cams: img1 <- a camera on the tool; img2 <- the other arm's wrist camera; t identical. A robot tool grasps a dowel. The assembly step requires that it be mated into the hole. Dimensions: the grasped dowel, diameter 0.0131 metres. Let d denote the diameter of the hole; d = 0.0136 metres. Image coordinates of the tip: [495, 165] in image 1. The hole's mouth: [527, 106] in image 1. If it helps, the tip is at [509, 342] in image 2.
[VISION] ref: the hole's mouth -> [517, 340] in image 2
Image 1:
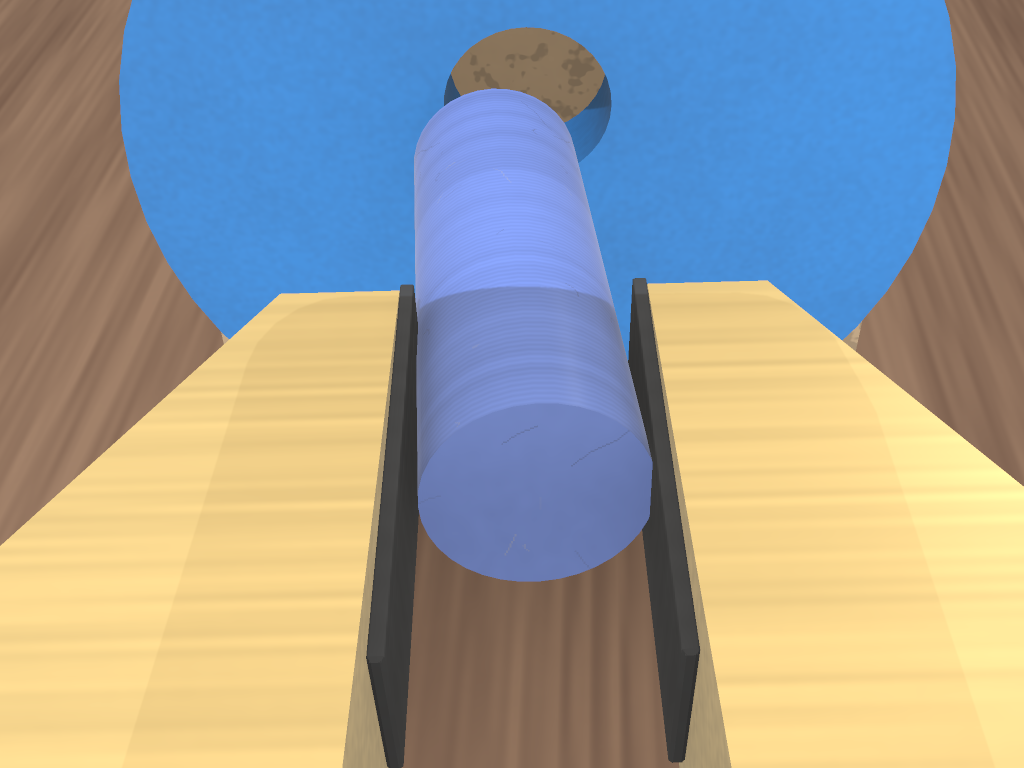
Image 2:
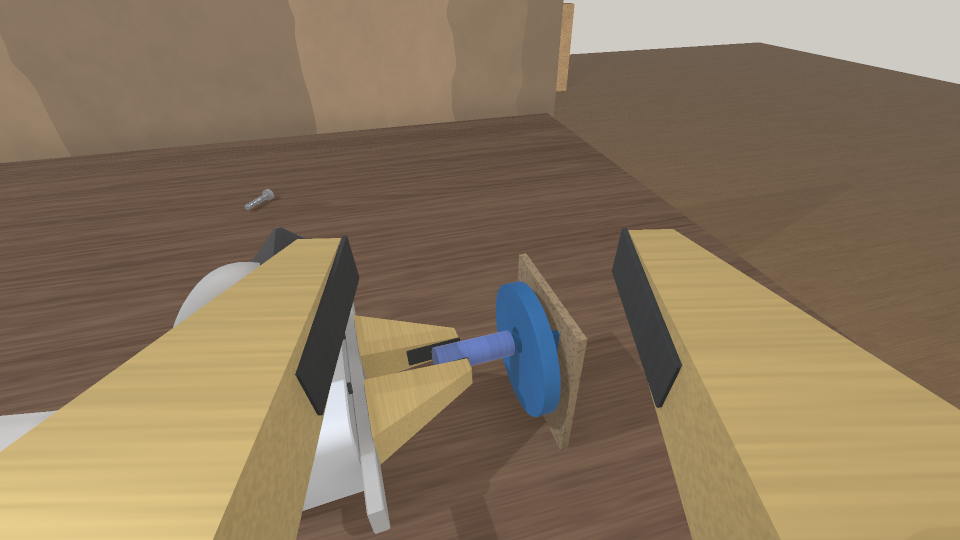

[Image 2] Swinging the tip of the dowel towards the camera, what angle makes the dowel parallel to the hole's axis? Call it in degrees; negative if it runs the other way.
7
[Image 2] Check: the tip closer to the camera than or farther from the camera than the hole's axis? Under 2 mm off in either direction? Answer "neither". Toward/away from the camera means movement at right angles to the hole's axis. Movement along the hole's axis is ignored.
farther
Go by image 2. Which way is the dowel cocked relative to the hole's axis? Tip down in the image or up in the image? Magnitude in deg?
up, 1°
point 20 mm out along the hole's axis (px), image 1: [525, 250]
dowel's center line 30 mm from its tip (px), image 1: [523, 389]
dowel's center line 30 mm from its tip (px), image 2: [454, 356]
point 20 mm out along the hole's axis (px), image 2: [479, 348]
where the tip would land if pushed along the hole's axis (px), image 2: [515, 341]
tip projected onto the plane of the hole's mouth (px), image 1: [496, 144]
